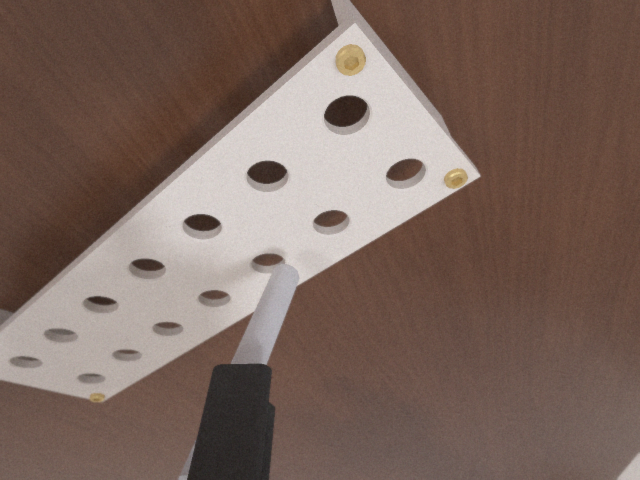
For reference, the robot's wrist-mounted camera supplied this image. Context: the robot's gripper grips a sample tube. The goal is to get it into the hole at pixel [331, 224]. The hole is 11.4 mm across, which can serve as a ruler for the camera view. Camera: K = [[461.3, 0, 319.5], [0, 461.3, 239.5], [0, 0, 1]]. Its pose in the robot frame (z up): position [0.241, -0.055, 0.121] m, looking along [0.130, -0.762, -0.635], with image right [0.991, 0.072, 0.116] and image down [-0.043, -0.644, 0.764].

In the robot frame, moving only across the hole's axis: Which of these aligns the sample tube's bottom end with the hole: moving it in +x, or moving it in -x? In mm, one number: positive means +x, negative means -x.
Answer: 14

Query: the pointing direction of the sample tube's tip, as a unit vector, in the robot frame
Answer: [0.36, -0.14, -0.92]

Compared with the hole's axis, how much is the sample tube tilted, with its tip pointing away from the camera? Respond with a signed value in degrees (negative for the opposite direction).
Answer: 11

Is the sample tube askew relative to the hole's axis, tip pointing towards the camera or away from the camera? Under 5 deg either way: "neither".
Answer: away

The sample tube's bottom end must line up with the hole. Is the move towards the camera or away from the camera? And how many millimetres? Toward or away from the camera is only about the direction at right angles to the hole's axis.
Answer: towards, 5 mm

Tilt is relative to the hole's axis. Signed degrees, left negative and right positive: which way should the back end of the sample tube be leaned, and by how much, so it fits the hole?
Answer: +19°

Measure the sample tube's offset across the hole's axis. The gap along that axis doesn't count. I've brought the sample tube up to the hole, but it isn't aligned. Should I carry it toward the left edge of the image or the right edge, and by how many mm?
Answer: The right edge, 15 mm

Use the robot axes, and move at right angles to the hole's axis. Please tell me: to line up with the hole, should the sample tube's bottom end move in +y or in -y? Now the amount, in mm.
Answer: +y, 8 mm
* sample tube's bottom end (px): (286, 273)
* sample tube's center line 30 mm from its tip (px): (252, 355)
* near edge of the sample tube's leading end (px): (286, 264)
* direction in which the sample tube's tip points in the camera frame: [0.23, -0.63, 0.74]
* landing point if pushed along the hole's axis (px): (284, 241)
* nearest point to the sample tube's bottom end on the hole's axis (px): (337, 255)
